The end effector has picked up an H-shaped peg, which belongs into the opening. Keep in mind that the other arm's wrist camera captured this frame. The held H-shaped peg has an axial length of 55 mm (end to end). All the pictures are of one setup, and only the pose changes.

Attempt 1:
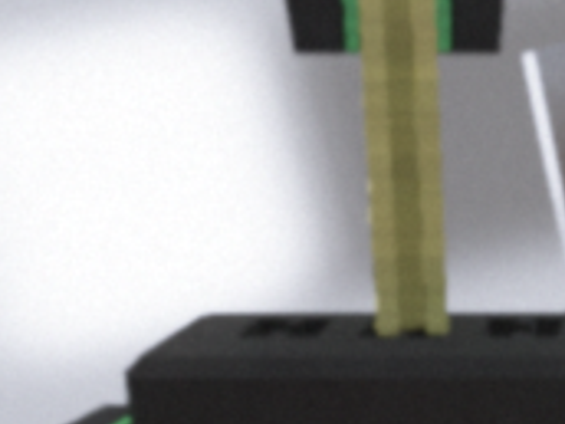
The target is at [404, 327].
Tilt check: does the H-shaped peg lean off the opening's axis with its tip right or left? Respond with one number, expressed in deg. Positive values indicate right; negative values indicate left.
0
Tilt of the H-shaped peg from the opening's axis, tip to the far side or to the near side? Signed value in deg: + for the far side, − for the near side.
0
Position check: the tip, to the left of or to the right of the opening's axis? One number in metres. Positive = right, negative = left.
0.001
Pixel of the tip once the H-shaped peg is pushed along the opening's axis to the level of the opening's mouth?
[411, 329]

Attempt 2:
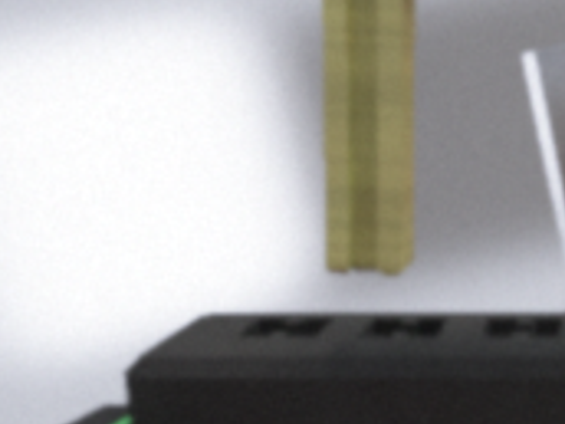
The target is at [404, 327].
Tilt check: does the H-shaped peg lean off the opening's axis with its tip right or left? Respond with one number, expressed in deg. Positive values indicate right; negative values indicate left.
-3
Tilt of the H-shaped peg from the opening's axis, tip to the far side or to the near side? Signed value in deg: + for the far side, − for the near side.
-2
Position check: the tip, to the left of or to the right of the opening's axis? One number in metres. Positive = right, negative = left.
-0.005
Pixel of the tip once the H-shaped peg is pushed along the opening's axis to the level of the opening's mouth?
[375, 346]

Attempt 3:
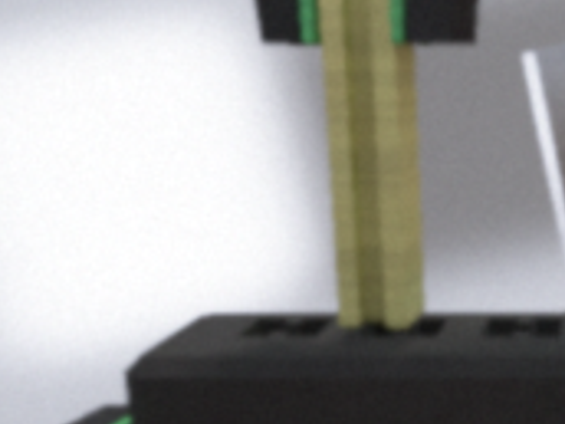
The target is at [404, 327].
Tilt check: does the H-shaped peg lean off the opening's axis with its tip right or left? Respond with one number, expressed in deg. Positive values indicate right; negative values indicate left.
0
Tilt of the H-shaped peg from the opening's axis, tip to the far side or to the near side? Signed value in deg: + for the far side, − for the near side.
0
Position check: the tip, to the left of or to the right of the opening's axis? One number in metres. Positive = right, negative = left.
-0.003
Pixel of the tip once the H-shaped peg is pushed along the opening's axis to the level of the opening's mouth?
[384, 330]
